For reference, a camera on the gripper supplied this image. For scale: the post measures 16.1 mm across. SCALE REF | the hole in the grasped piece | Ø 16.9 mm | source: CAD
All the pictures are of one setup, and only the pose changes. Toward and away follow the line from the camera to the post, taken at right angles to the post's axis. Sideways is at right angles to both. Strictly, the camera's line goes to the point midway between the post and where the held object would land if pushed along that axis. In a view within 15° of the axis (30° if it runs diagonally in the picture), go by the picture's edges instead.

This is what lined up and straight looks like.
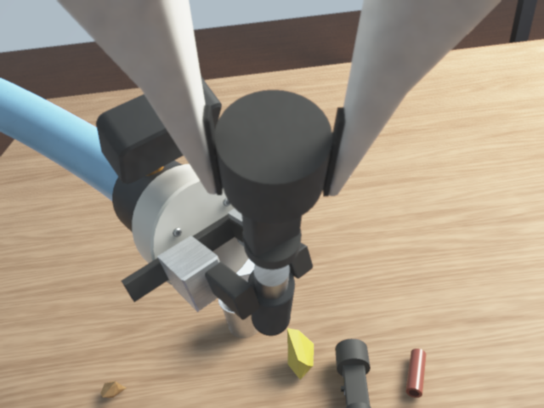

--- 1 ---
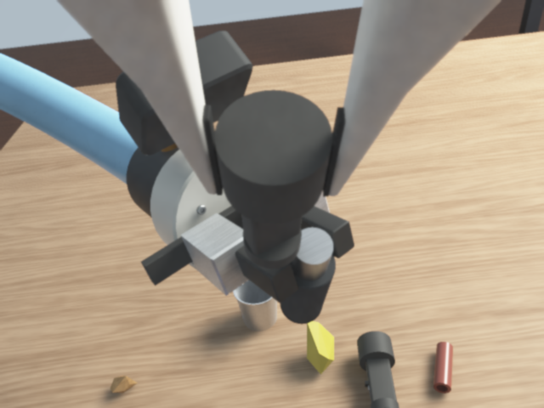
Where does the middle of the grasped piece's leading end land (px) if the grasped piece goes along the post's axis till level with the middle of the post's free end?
[272, 245]

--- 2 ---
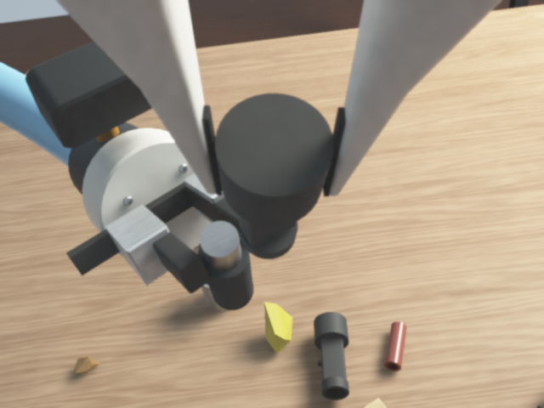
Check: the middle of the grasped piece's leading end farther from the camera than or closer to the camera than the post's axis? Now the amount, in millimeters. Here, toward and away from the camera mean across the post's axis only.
3.1 mm closer
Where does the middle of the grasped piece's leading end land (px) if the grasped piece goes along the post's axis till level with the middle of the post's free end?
[268, 239]

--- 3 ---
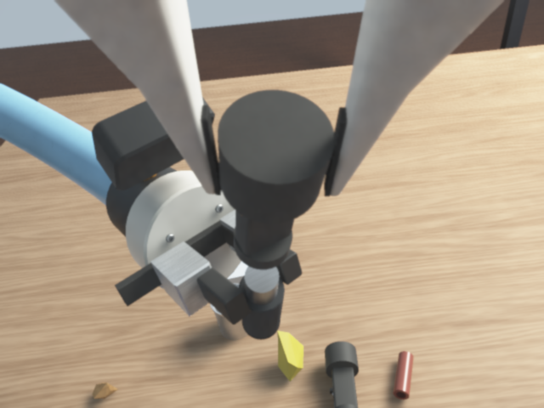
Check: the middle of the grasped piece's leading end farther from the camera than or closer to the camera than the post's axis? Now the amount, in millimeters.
0.3 mm farther
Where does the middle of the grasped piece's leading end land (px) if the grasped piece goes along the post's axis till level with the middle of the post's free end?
[261, 275]

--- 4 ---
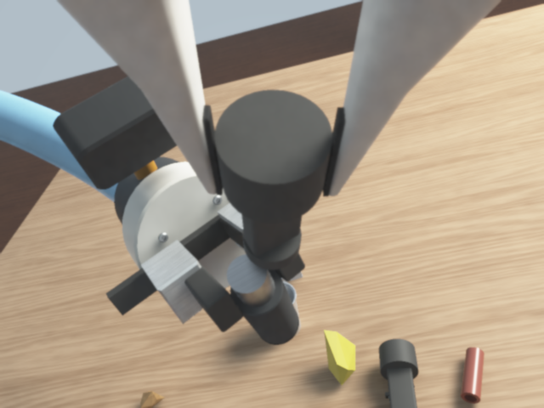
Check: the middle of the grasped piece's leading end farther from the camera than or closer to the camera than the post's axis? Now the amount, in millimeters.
5.5 mm farther
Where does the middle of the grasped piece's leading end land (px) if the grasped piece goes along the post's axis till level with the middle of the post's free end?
[272, 245]
